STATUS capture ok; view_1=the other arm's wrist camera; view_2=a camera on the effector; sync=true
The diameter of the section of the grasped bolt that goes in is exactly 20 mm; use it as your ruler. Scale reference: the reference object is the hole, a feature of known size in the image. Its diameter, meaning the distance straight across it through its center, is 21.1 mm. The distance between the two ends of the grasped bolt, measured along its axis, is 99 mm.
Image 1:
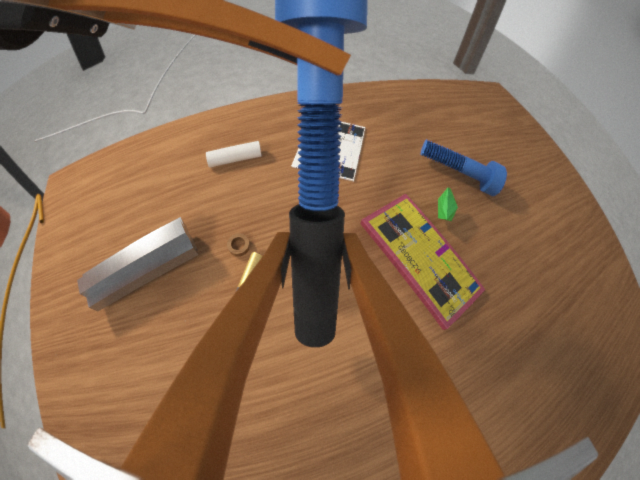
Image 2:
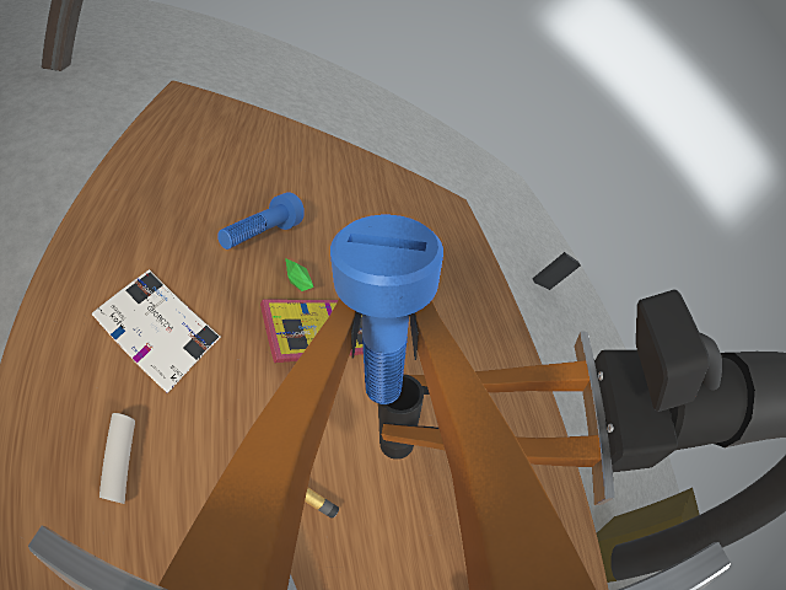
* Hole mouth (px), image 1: (317, 211)
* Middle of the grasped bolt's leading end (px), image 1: (318, 202)
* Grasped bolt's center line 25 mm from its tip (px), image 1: (319, 152)
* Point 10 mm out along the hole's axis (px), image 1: (317, 191)
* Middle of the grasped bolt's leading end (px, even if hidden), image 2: (383, 389)
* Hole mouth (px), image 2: (400, 393)
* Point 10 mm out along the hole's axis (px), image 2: (401, 384)
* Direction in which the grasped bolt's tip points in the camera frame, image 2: [-0.02, 0.70, 0.72]
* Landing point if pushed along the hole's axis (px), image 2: (383, 389)
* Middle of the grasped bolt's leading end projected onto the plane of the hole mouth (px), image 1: (318, 203)
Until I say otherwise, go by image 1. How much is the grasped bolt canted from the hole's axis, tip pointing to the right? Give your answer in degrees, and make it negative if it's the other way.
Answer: 0
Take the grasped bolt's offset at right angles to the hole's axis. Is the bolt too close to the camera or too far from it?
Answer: Too far
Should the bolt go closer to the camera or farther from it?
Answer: Closer
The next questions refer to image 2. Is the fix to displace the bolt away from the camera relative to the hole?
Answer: No
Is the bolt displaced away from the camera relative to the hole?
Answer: Yes
